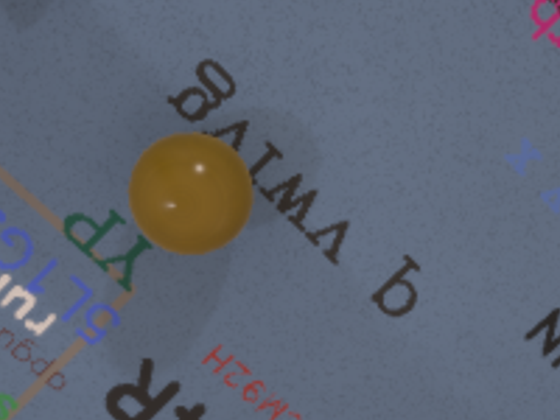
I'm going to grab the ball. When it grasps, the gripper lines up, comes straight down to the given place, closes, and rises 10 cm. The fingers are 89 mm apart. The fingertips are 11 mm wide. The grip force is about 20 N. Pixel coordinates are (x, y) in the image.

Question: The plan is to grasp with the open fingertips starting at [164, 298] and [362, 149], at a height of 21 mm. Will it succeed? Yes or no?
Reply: No
